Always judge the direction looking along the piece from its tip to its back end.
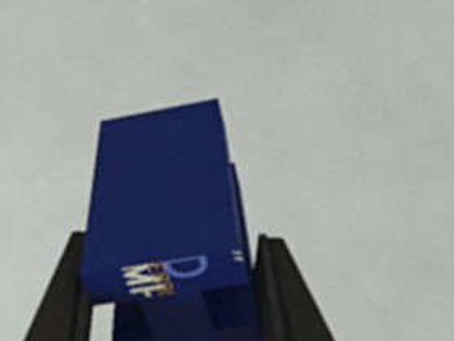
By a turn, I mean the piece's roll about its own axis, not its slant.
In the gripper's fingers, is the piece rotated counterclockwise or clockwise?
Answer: clockwise
